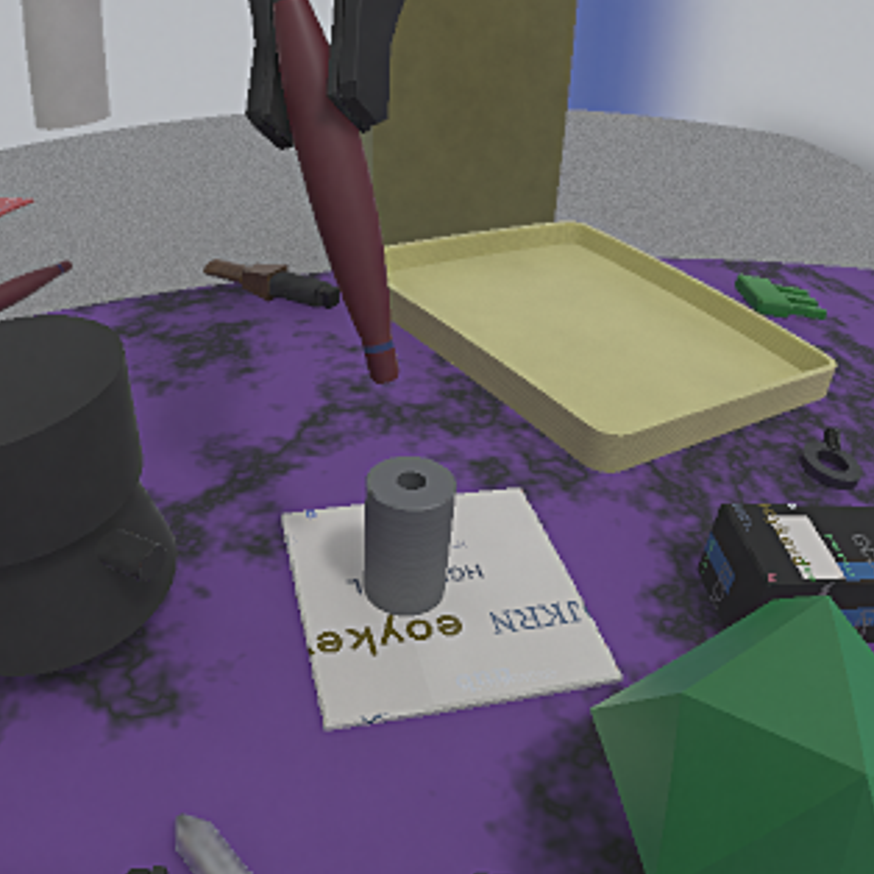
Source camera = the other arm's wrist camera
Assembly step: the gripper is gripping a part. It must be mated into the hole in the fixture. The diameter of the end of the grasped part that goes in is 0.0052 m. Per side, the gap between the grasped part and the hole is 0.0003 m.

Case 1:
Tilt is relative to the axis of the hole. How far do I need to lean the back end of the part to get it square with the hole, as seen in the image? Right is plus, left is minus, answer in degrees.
14.7°
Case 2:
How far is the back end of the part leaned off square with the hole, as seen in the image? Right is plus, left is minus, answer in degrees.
-14.7°
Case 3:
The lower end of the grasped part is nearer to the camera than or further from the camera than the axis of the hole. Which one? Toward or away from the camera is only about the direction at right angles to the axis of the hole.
nearer
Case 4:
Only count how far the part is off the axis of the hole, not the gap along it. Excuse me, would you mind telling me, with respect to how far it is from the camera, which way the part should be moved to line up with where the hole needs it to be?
Farther from the camera
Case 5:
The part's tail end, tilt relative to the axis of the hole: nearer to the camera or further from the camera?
further
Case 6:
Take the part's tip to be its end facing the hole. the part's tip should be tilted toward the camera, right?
no
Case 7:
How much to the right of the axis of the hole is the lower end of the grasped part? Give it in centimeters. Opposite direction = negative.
-0.54
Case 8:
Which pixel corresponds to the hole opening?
(411, 480)
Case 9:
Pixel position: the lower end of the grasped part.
(386, 380)
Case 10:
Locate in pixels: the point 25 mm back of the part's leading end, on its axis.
(352, 239)
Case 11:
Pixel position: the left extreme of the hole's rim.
(396, 479)
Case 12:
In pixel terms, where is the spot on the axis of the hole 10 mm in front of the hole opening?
(414, 436)
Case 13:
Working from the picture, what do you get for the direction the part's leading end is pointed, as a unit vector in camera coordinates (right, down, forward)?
[0.23, 0.85, 0.48]
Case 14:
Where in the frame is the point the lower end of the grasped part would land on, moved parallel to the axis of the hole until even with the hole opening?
(382, 484)
